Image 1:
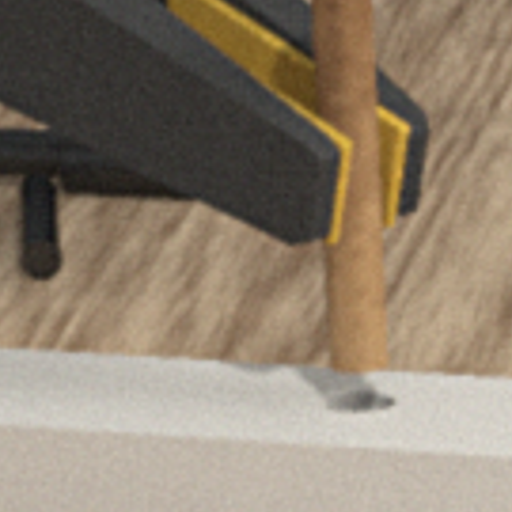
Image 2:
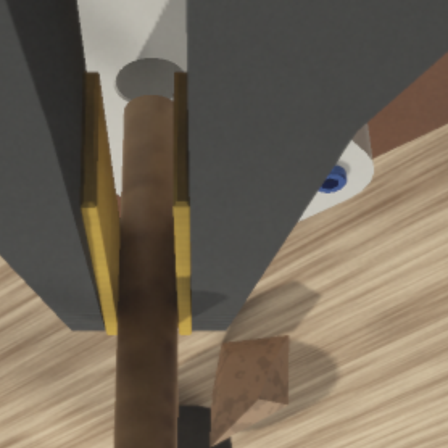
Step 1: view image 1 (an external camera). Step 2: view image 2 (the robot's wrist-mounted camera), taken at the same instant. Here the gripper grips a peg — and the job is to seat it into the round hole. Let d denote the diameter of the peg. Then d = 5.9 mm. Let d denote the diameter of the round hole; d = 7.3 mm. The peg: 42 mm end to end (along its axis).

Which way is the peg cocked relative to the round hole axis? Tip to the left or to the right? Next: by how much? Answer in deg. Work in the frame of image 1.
2° right

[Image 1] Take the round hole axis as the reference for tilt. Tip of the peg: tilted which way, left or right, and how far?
2° to the right

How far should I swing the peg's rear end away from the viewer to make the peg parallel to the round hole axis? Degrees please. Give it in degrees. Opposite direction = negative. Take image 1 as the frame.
2

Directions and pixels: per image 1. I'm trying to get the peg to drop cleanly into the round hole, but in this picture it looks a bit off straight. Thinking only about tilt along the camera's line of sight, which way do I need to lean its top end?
Away from the camera
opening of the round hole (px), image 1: [356, 401]
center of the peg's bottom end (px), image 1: [358, 364]
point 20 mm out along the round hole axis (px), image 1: [356, 206]
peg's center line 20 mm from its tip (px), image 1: [349, 170]
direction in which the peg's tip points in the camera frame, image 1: [0.08, 0.94, 0.33]
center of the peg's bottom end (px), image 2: [151, 112]
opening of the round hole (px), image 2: [150, 82]
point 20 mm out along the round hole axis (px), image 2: [157, 239]
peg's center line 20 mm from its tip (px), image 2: [148, 273]
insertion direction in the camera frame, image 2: [-0.04, -0.86, 0.51]
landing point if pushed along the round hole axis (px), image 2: [150, 84]
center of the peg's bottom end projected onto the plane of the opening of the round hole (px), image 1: [358, 401]

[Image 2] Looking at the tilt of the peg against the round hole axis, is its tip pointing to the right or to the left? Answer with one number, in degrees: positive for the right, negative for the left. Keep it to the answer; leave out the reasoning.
3

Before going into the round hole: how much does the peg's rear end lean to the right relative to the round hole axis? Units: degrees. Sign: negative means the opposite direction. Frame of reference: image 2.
-3
